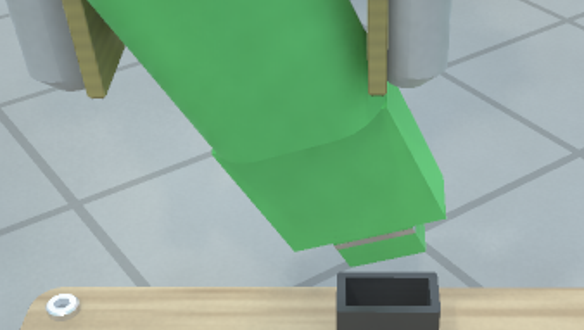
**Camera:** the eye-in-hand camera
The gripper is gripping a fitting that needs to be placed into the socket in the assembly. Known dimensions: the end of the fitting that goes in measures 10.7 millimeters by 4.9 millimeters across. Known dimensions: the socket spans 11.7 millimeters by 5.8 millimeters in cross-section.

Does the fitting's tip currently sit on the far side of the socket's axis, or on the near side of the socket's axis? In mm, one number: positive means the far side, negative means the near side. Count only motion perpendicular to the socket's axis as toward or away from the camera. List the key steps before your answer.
Tip at (388, 245), socket at (387, 291)
Gap along the axis ≈ 6.6 mm
Pushed straight in, it lands at (387, 281)
Its miss has a component of 9.7 px to the far side
Scale that way ≈ 4.8 px/mm
Offset = 9.7 / 4.8 = 2.0 mm
=> 2.0
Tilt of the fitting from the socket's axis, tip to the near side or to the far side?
far side
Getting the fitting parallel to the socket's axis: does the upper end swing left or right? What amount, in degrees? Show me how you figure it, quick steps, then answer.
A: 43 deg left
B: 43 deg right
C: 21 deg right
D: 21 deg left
Tip at (388, 245)
30 mm back along its center line: (293, 103)
If it were straight, that would be at (395, 37)
The difference has a component of 96.5 px left
At about 9.13 px/mm, that's 96.5 / 9.13 = 10.6 mm
Its upper end leans asin(10.6 / 30) = 21° that way, so its tip points right
=> C
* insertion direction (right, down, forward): [0.00, 0.75, 0.66]
